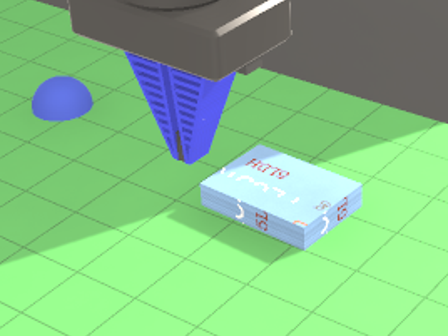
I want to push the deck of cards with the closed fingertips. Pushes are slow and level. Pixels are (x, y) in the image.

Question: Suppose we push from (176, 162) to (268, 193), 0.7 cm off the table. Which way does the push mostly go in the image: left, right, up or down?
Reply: right

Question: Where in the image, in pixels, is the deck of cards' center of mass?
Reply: (280, 194)

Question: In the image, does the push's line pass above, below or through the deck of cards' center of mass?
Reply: Through it

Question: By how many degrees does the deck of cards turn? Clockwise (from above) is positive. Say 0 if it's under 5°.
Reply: 0
